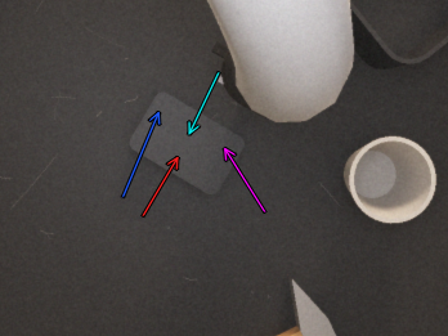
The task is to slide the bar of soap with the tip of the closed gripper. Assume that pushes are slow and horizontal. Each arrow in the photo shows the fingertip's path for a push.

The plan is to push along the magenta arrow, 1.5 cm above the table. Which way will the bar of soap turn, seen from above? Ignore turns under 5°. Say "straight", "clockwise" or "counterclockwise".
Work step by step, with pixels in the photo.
The push goes from (264, 211) to (224, 148).
In the photo, it goes mostly up.
The center of mass is at (186, 142).
The push's line passes right of the center of mass.
Pushing up, right of the center of mass, turns it counterclockwise.
Answer: counterclockwise
